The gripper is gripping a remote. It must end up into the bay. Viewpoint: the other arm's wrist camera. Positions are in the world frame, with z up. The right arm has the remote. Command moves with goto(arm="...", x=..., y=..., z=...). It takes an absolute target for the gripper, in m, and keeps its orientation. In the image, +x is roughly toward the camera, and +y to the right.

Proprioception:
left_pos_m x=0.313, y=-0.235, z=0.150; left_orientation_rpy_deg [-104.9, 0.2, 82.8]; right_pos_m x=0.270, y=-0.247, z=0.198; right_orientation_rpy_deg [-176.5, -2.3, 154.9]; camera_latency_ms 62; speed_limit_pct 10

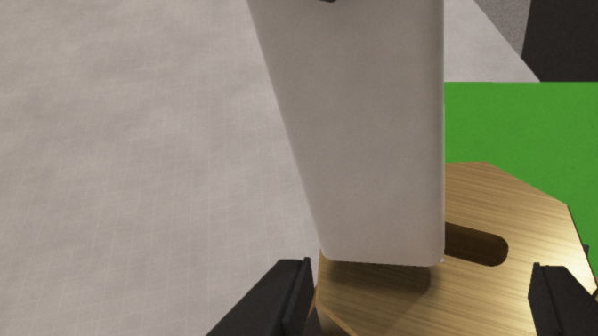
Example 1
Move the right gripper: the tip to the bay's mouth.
goto(arm="right", x=0.262, y=-0.222, z=0.190)
